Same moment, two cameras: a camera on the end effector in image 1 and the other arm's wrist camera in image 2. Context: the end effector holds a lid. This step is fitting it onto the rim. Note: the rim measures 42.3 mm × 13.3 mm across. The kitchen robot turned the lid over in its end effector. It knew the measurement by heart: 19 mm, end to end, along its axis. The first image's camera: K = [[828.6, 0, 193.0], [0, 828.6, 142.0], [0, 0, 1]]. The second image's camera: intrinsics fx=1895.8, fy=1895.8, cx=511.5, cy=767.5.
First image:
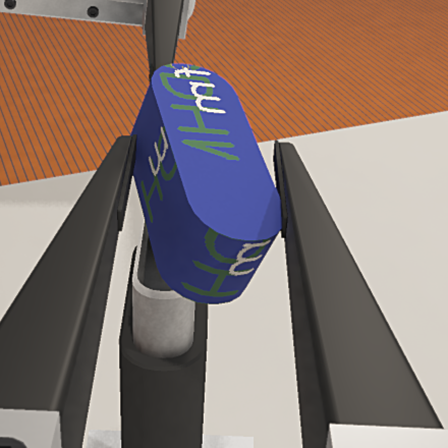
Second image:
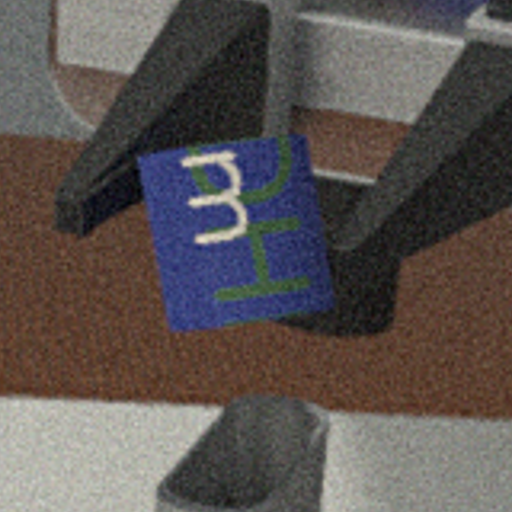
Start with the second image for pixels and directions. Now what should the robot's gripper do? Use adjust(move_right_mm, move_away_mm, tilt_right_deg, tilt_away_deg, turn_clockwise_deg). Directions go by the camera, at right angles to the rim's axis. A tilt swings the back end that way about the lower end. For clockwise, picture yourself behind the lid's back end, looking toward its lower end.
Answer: adjust(1.4, -9.6, 14, -15, 19)

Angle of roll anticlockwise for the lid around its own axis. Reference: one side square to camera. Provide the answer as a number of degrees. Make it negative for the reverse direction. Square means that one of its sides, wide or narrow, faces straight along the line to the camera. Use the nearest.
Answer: +2

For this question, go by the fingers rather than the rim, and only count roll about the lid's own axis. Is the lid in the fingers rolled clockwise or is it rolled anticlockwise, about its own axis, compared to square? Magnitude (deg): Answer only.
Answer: anticlockwise, 17 deg

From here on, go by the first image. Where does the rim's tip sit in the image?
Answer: (168, 237)

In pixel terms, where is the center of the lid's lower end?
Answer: (183, 208)

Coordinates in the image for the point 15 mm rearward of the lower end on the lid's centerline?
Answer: (207, 158)

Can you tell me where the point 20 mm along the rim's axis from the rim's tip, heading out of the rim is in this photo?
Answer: (169, 161)

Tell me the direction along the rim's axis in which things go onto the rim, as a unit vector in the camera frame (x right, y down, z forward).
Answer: [-0.03, 0.87, 0.50]

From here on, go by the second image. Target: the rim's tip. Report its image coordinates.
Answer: (248, 451)

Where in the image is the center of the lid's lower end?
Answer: (247, 314)

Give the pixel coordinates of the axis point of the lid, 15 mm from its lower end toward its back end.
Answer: (225, 187)

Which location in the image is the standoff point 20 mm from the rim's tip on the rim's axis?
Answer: (260, 290)

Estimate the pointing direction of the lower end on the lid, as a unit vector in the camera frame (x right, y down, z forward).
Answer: [0.14, 0.95, 0.29]

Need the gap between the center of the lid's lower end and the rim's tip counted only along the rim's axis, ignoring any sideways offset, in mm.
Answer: 14.1 mm

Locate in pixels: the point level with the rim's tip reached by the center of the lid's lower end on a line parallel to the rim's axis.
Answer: (239, 422)

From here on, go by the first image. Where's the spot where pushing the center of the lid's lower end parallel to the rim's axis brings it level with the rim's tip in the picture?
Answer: (182, 262)

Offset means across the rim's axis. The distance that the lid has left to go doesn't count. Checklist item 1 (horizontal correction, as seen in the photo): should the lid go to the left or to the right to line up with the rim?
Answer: Left
